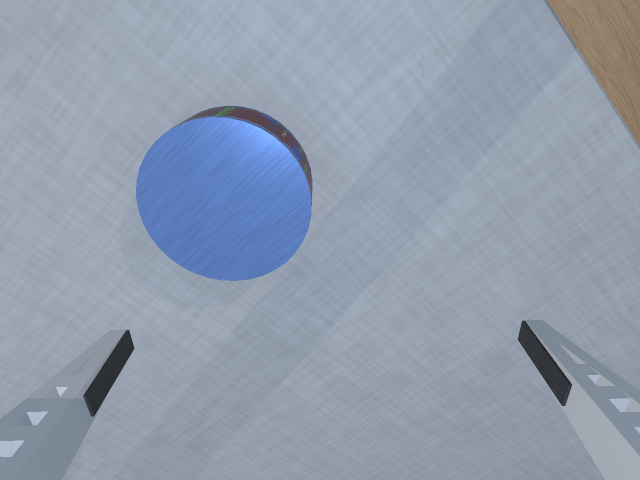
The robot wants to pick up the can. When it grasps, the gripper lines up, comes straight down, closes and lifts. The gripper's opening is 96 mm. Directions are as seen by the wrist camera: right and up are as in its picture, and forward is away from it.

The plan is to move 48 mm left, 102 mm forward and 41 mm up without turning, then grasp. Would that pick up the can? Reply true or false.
true

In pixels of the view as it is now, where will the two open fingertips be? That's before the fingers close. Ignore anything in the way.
(129, 206) and (321, 201)

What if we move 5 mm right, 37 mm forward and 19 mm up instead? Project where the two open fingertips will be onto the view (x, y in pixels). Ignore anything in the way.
(196, 255) and (480, 248)
